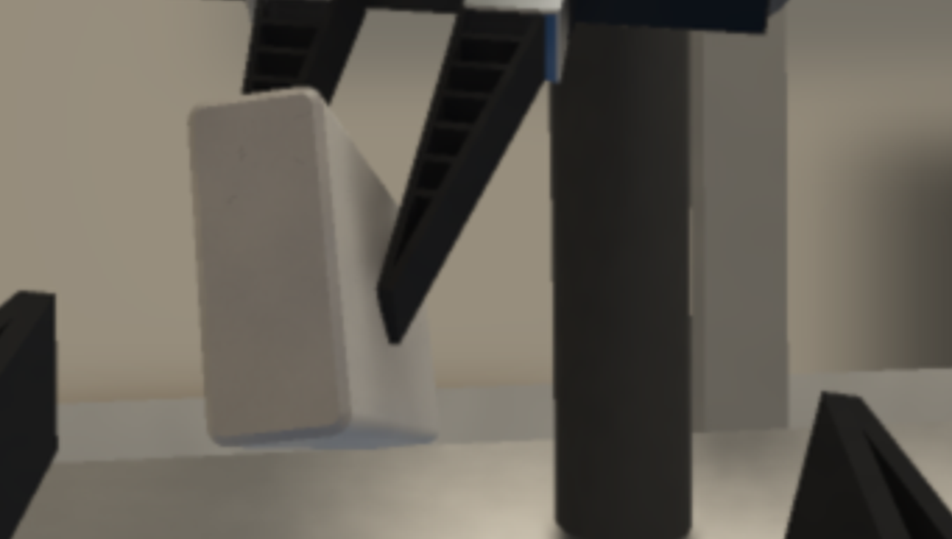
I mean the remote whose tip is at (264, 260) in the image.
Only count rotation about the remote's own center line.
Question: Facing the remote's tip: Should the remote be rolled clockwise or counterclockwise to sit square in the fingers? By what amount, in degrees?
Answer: 14° clockwise

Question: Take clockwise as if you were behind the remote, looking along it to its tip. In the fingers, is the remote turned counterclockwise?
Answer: No

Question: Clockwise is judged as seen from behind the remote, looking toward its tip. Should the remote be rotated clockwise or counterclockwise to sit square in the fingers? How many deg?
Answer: 14° counterclockwise

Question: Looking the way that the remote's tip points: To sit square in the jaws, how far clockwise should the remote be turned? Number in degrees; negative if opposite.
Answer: -14
